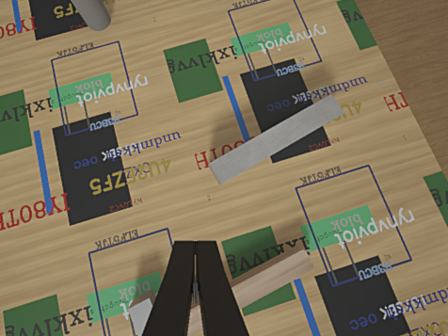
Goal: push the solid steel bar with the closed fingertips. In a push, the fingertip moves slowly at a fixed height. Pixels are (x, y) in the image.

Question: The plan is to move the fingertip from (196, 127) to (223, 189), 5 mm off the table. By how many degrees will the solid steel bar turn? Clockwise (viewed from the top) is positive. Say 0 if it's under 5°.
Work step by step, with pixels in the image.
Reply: In the image, it goes mostly down.
The center of mass is at (274, 139).
The push's line passes left of the center of mass.
Pushing down, left of the center of mass, turns it counterclockwise.
Answer: -28
